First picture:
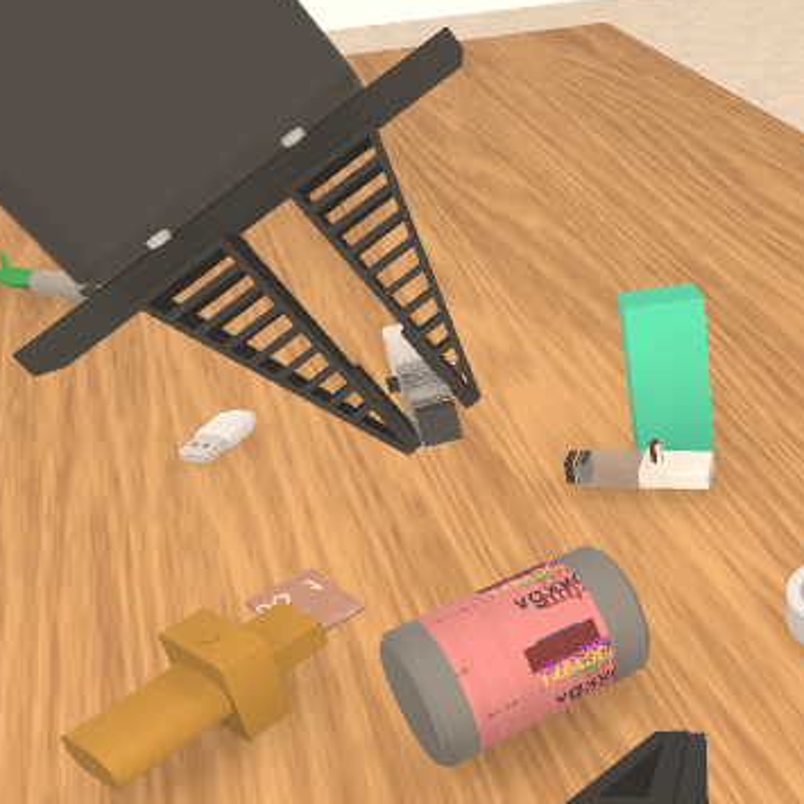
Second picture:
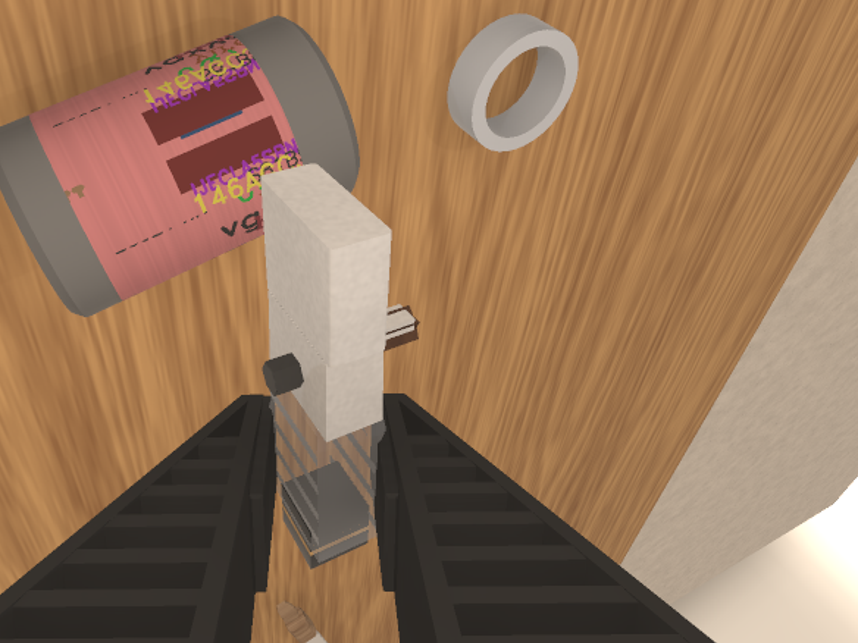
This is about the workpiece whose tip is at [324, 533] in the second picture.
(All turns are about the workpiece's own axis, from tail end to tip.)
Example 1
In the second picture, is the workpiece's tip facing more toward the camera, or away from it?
Away
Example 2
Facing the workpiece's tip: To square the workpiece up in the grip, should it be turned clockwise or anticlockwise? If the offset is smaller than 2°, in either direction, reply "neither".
Anticlockwise
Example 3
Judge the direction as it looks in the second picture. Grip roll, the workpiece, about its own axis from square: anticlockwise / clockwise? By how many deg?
Anticlockwise, 27°
